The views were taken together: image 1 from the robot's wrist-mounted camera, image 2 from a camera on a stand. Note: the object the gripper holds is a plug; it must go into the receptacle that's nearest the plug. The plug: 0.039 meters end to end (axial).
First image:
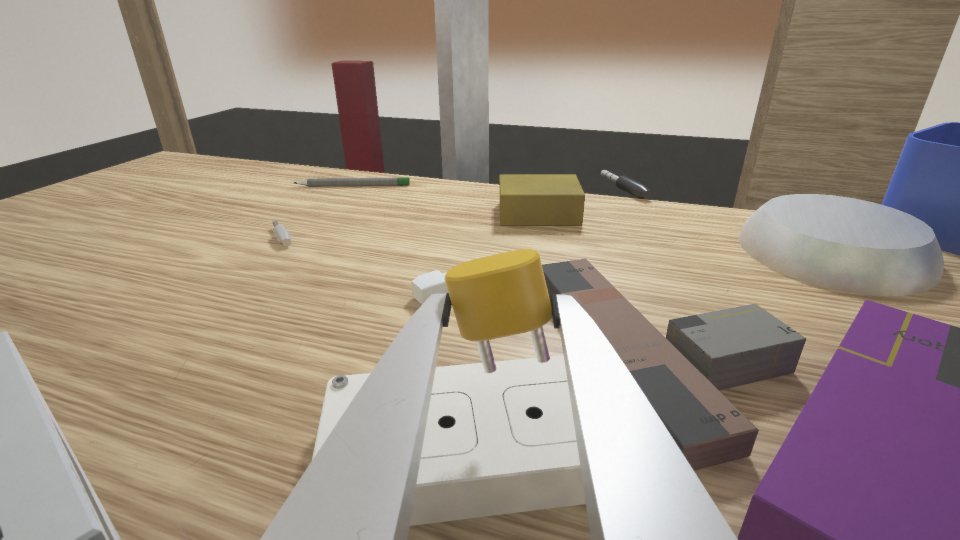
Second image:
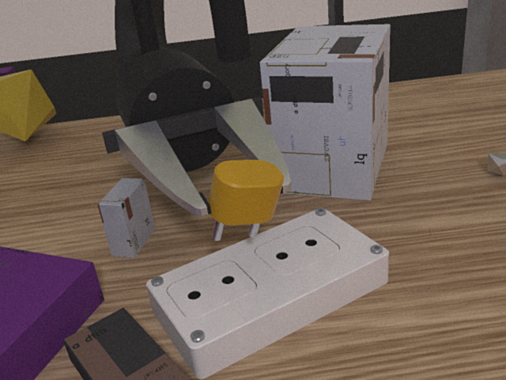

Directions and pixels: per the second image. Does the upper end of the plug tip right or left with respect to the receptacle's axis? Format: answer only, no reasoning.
Right
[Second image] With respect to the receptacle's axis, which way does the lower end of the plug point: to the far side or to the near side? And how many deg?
Far side, 8.4°
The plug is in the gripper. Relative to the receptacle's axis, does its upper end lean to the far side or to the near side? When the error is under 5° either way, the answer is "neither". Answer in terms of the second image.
Near side
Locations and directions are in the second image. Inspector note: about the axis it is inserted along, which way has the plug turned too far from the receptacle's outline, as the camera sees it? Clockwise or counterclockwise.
clockwise
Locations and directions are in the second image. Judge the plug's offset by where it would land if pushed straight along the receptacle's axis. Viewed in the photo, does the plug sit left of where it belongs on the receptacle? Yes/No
No
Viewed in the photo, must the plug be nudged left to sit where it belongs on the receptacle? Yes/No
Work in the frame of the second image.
Yes
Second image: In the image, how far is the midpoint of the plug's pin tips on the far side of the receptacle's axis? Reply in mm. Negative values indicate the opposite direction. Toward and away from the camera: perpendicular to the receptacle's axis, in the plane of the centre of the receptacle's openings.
7
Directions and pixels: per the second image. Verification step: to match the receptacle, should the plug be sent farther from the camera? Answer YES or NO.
NO
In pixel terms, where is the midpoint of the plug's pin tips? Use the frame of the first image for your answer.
(517, 366)
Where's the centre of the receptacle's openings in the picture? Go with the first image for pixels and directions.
(558, 410)
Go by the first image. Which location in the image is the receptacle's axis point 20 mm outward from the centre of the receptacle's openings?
(562, 368)
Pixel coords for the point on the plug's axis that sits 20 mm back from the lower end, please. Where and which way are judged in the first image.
(504, 314)
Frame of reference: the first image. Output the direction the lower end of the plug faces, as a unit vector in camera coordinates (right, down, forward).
[0.25, 0.93, 0.26]
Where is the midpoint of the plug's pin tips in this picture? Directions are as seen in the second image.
(234, 236)
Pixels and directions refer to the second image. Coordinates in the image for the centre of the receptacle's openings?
(211, 287)
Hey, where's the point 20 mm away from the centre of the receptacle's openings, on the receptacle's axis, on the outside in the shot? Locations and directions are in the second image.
(205, 254)
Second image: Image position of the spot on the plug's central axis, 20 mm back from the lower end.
(242, 204)
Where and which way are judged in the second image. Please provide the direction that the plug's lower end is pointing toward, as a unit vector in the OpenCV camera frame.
[-0.20, 0.80, 0.56]
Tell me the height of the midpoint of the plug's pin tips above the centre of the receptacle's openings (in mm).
23 mm
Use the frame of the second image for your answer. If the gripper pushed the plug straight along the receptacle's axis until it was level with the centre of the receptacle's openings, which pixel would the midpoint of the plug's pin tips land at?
(239, 274)
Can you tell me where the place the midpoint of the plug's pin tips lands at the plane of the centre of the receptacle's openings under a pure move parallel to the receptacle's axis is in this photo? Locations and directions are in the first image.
(516, 415)
